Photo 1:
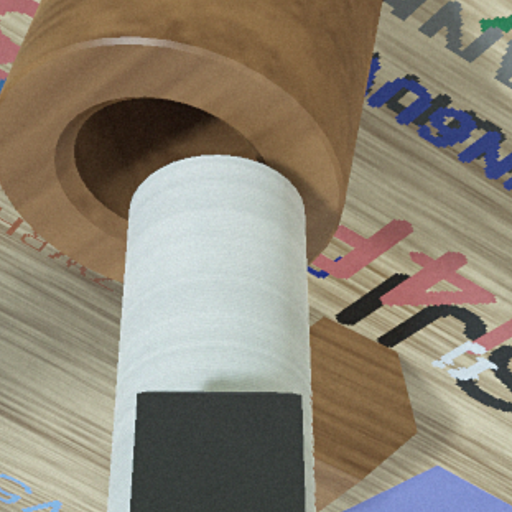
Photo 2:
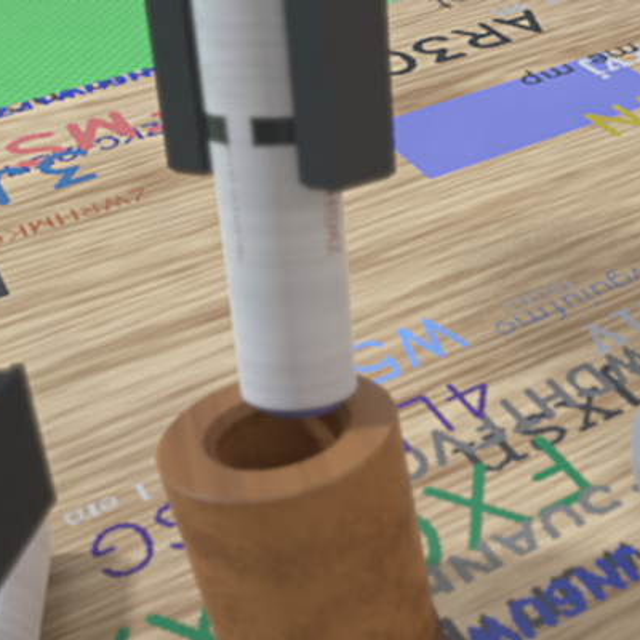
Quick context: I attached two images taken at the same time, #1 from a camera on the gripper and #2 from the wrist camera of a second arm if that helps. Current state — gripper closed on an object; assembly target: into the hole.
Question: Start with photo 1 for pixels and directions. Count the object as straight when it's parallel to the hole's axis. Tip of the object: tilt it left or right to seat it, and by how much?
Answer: Right by 10.1°
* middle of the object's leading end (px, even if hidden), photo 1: (217, 199)
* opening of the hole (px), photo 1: (163, 180)
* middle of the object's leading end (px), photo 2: (300, 401)
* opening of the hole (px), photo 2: (277, 427)
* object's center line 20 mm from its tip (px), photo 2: (285, 250)
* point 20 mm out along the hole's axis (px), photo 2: (240, 285)
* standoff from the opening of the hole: 1.1 mm
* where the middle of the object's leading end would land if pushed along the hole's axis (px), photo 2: (302, 409)
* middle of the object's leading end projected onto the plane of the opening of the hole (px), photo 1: (220, 190)

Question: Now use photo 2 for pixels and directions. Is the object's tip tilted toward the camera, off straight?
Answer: Yes.

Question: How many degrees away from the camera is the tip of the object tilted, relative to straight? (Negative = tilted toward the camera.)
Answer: -7.3°

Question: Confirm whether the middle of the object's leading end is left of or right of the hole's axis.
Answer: right

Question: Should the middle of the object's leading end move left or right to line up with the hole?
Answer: left

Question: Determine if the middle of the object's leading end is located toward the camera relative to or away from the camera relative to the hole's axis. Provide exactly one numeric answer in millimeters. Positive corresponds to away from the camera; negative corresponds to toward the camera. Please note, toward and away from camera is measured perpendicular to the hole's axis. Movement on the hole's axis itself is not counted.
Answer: +3.2

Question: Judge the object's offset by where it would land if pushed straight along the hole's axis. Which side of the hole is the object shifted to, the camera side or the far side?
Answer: The far side, 3.2 mm.
